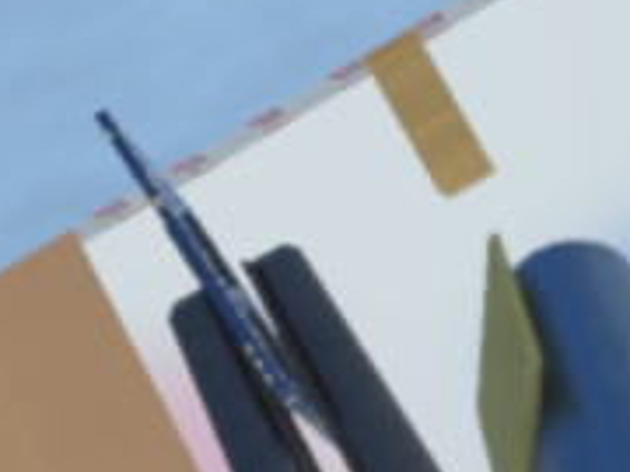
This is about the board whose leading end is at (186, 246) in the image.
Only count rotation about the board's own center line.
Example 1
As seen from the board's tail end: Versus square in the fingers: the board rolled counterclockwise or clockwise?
Clockwise
